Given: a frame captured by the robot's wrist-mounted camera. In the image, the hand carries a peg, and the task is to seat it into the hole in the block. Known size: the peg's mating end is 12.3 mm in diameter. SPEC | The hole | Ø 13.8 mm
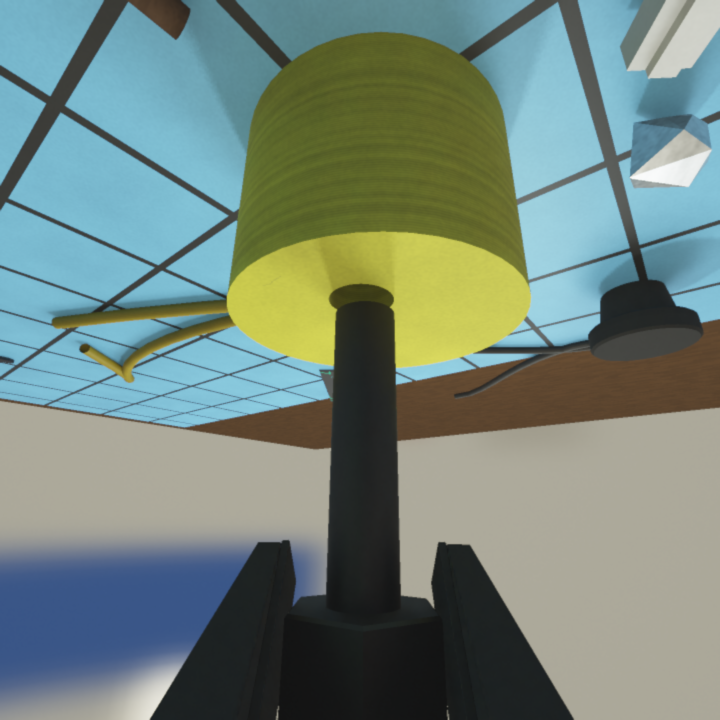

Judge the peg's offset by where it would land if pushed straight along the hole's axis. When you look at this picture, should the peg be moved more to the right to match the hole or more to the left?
left
